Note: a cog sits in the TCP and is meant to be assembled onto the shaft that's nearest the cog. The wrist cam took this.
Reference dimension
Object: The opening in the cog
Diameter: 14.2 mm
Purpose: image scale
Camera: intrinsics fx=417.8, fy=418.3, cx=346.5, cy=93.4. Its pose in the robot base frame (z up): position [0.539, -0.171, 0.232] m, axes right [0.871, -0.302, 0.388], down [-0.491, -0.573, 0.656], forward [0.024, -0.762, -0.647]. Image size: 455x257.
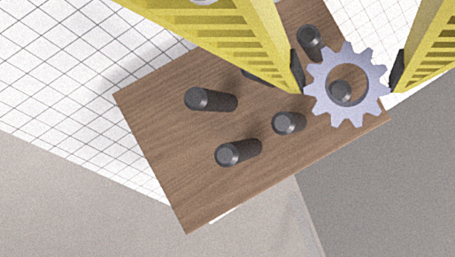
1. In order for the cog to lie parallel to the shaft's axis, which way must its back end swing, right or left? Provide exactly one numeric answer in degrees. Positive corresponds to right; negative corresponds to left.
0

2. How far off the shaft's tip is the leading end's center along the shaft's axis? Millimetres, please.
Unclear from nearly end-on: probably 41 to 61 mm. A side view would help.

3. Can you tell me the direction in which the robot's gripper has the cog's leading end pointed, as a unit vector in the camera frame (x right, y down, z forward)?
[0.00, -0.08, 1.00]

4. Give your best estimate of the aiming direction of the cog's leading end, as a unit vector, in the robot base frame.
[0.06, -0.71, -0.70]

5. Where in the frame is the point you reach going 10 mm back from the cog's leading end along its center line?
(347, 83)

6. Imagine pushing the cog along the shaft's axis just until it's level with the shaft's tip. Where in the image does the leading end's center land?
(347, 90)

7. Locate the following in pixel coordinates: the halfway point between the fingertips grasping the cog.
(347, 85)

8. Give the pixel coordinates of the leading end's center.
(347, 82)

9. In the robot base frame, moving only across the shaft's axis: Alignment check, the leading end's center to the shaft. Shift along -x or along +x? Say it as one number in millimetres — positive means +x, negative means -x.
-3.4

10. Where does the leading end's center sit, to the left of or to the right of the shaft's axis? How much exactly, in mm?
3.8 mm right

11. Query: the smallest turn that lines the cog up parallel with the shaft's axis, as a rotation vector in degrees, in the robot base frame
[-7, 2, -3]

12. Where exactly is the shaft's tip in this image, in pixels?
(339, 91)

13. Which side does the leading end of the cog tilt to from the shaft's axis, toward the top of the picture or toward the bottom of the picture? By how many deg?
8° up

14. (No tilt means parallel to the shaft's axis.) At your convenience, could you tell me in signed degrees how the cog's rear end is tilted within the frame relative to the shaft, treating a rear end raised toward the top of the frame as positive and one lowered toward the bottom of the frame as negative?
-8°
